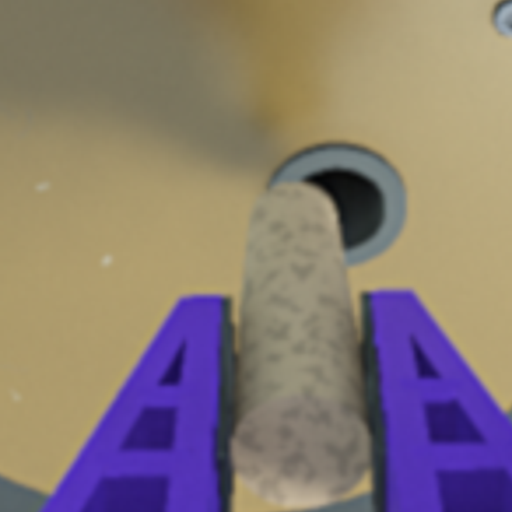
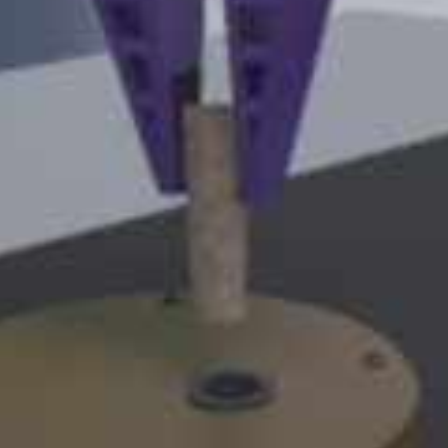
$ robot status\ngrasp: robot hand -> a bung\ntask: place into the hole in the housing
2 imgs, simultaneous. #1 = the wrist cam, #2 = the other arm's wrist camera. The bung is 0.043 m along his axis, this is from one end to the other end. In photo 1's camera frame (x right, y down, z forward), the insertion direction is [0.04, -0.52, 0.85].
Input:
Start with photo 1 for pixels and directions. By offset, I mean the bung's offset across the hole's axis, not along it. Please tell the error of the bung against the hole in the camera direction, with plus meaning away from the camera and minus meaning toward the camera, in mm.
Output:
-6.7 mm
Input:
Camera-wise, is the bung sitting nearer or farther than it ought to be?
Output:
nearer
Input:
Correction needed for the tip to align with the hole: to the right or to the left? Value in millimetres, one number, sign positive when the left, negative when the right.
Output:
-5.2
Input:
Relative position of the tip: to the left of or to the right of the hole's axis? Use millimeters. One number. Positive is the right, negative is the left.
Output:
-5.2
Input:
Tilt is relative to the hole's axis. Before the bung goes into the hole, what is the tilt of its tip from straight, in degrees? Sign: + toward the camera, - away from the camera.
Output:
-3.7°
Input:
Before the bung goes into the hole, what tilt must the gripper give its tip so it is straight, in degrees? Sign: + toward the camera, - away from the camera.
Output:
+3.7°
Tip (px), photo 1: [292, 220]
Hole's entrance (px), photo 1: [335, 210]
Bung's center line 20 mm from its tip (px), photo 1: [296, 315]
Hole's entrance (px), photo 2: [230, 386]
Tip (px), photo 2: [218, 316]
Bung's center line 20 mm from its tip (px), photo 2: [217, 220]
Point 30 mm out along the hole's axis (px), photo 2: [223, 244]
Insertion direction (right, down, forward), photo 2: [0.04, 0.95, 0.30]
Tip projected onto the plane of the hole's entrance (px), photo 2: [221, 370]
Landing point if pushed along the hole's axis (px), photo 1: [291, 166]
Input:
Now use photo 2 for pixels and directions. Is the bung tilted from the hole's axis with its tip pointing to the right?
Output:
No
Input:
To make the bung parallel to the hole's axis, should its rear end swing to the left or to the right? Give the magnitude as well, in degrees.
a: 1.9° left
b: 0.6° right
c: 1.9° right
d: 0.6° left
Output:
a
